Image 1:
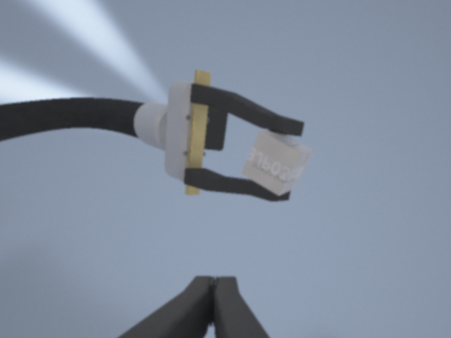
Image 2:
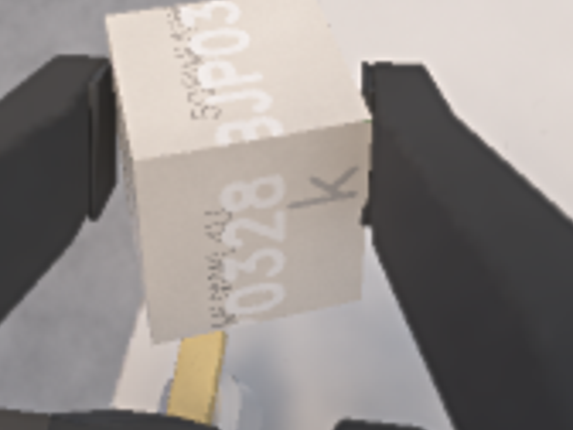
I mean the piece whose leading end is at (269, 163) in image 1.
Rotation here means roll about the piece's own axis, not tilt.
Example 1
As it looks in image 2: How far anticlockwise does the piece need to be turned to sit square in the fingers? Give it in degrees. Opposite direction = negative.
-16.4

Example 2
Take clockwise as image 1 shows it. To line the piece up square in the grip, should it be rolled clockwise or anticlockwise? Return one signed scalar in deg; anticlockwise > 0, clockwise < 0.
16.4

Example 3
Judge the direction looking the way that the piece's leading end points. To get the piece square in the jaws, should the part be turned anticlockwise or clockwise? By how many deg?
16.4° clockwise
